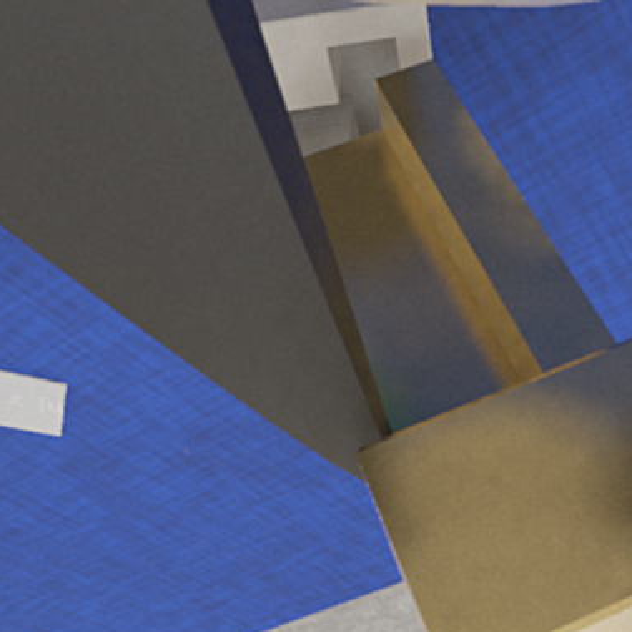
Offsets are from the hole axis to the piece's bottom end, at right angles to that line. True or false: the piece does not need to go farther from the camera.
False

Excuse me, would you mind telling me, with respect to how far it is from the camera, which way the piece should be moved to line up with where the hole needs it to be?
Farther from the camera

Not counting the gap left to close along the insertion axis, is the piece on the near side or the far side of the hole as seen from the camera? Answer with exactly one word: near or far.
near

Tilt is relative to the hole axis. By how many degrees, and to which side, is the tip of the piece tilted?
20° to the left

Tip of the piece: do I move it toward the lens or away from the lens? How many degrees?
Away from the lens, 8°

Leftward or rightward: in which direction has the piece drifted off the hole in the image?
Rightward
